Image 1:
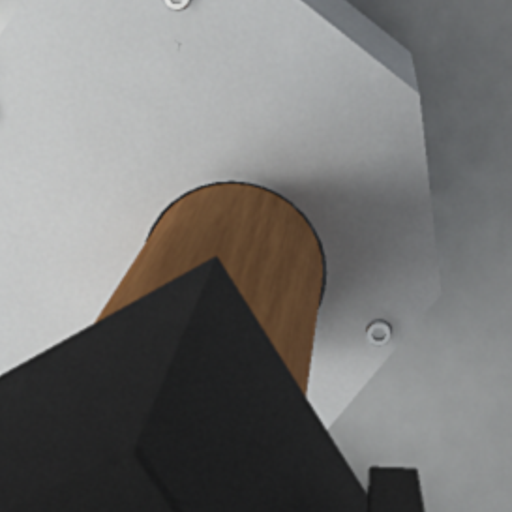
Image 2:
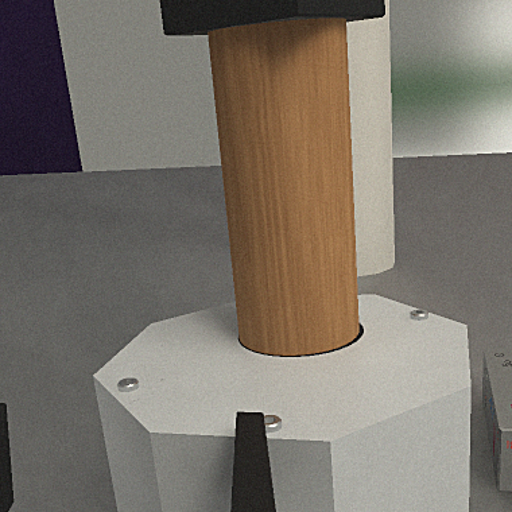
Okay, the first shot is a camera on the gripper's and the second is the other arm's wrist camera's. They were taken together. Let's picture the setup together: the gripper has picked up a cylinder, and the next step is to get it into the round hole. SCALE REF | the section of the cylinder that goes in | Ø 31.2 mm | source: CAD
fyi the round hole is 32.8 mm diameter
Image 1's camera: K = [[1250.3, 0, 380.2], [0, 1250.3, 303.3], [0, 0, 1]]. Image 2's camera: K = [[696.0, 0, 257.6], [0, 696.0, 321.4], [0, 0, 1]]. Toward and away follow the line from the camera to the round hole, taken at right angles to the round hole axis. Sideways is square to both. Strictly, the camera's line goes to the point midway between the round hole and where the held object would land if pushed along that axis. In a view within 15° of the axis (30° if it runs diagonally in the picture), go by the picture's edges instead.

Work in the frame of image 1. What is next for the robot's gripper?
It's lined up and straight, so guide it straight in.
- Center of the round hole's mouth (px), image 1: [234, 271]
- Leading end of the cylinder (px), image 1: [234, 269]
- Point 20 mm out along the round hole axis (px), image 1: [221, 308]
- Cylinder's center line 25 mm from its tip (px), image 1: [217, 316]
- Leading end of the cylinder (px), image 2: [298, 332]
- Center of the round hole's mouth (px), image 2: [300, 332]
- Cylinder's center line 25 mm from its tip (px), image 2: [292, 238]
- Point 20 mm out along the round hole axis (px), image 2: [295, 258]
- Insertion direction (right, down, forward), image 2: [0.09, 0.94, 0.33]
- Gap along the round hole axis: 0.02 cm
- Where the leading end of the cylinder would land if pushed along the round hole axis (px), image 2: [298, 332]
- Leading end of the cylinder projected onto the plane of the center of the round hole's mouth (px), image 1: [234, 269]
